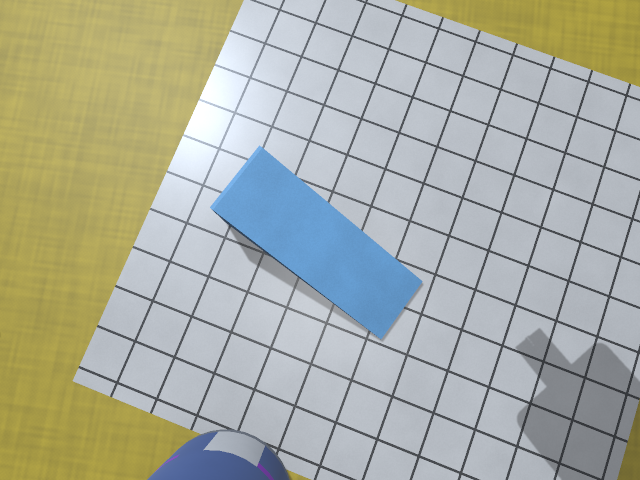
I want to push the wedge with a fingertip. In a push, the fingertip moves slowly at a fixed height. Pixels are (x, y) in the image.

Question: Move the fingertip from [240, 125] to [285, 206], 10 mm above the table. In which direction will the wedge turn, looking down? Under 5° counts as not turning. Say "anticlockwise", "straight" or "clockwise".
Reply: straight
